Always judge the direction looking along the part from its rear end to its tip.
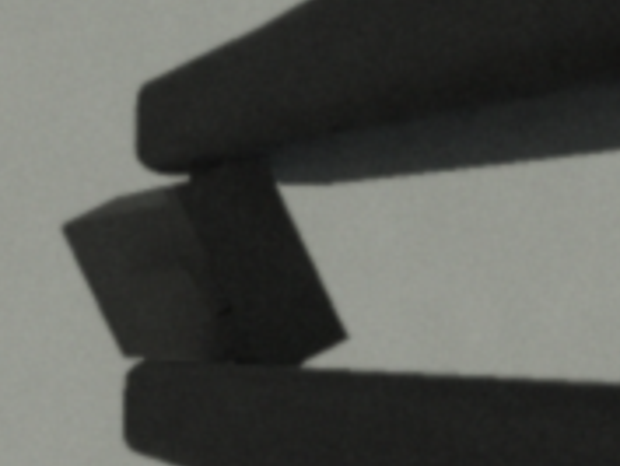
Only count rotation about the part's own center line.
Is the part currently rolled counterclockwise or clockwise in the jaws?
Counterclockwise
